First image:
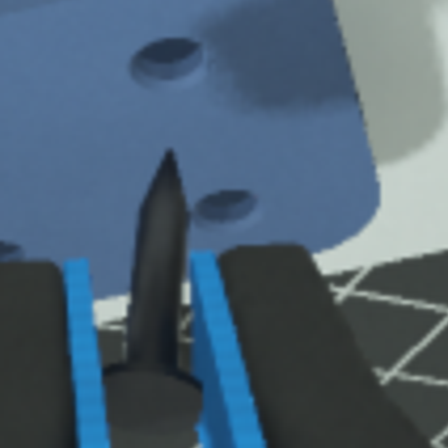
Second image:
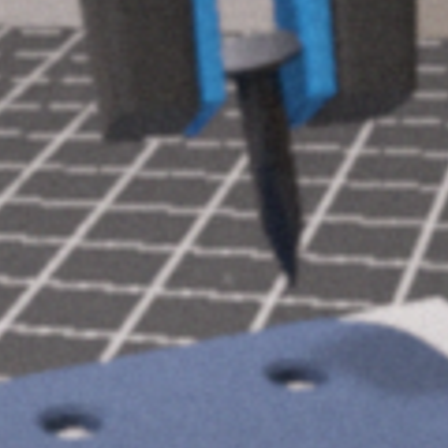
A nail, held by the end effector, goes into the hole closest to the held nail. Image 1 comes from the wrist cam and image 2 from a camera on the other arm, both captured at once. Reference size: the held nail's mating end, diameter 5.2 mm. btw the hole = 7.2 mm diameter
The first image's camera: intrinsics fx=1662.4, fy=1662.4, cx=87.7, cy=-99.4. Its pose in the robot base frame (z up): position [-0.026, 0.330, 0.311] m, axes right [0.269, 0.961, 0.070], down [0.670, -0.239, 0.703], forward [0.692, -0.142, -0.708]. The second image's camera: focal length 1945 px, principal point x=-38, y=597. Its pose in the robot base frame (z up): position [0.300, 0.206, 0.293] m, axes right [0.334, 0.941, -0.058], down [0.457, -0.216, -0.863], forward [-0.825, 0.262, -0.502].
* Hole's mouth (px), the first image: x=170, y=65
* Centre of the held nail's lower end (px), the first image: x=170, y=150
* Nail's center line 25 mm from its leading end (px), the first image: x=148, y=371
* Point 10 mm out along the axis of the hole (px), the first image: x=181, y=140
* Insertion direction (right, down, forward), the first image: [-0.07, -0.70, 0.71]
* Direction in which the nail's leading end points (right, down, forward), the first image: [0.11, -0.70, 0.70]
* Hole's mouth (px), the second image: x=299, y=372
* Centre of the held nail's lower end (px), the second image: x=292, y=286
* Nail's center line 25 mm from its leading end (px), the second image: x=257, y=78
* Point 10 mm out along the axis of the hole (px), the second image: x=302, y=293
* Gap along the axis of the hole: 11 mm
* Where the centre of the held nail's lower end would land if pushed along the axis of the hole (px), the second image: x=290, y=374
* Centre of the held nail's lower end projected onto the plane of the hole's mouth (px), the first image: x=159, y=67

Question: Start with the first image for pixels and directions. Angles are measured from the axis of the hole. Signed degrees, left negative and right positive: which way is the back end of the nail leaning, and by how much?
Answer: -10°

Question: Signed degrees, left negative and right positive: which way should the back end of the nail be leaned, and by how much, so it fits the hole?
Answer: +10°

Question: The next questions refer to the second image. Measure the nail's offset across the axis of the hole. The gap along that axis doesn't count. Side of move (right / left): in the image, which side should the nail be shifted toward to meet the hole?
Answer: Right

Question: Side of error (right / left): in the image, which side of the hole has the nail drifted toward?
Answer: Left
